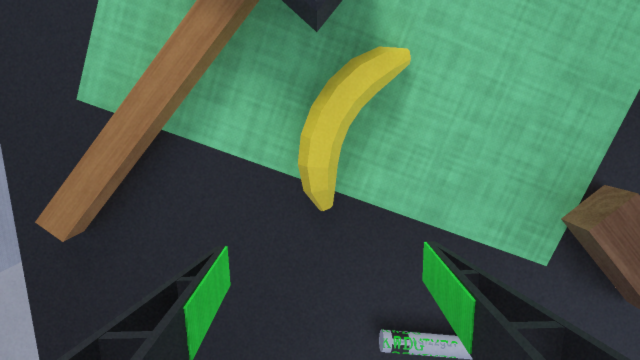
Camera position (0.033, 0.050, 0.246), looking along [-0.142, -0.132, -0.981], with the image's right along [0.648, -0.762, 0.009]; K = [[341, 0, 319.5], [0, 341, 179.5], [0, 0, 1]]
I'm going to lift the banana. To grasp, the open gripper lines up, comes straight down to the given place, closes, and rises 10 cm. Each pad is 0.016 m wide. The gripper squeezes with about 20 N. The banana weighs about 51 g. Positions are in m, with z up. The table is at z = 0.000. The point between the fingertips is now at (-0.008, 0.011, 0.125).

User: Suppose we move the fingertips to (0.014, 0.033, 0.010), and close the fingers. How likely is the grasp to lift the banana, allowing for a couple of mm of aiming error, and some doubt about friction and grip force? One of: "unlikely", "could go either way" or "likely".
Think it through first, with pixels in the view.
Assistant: Open fingertips: (265, 151) and (371, 148)
Their height above the table: 0.010 m
Way in: clear.
The fingers overlap it by 0.015 m from their tips.
Width at the pads: 0.032 m
Once gripped, the pads press on it head-on.
Weight: about 51 g
Center of mass: (339, 121), 0.021 m horizontally from the middle of where it's gripped
The pads can hold that.
Answer: likely
